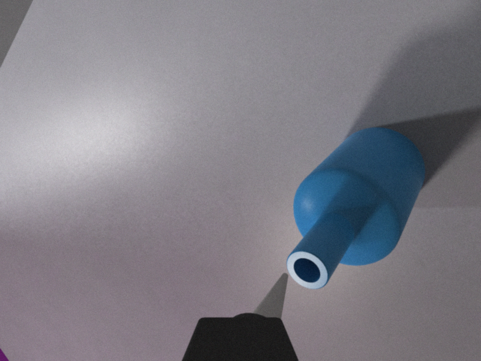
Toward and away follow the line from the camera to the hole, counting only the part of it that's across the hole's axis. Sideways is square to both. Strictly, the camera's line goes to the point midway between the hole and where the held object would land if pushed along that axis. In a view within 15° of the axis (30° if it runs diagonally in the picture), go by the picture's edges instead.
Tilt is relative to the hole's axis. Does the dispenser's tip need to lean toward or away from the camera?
It needs to lean toward the camera.

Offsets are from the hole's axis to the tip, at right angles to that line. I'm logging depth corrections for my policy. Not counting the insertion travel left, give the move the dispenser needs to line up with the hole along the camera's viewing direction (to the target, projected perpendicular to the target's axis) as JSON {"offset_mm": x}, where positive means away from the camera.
{"offset_mm": 8.1}

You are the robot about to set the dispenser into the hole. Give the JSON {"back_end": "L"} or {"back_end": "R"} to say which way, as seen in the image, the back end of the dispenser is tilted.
{"back_end": "R"}

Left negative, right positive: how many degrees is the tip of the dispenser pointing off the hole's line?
-8°
